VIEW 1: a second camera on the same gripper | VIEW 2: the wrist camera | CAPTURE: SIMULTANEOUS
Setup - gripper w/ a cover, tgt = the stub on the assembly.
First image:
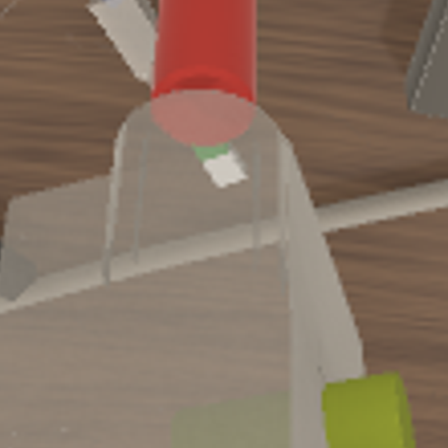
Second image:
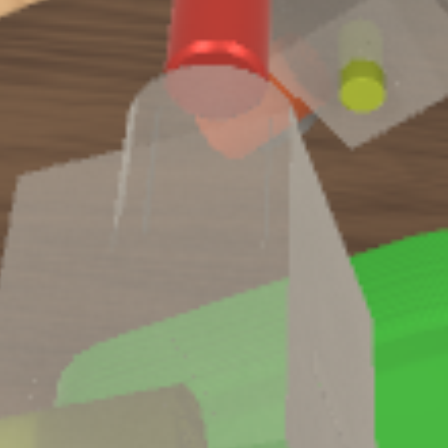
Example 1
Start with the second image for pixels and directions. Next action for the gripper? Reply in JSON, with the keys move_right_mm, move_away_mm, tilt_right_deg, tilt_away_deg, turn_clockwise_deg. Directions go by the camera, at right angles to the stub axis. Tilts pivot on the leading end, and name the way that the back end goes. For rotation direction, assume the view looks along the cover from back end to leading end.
{"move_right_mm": 0.0, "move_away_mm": 0.0, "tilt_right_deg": 0, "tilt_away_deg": 0, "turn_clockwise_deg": 0}
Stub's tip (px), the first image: x=202, y=111
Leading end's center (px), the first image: x=200, y=153
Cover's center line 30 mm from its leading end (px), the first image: x=190, y=372
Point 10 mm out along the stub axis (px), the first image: x=199, y=172
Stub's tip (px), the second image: x=215, y=85
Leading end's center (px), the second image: x=212, y=127
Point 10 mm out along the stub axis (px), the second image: x=211, y=146
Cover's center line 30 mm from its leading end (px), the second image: x=197, y=346
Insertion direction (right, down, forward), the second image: [0.03, -0.86, 0.51]
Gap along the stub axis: 0.0070 m
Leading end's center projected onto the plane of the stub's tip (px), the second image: x=215, y=85
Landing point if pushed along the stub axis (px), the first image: x=202, y=111
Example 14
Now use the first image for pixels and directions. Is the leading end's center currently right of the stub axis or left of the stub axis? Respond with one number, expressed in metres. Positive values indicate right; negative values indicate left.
0.0000
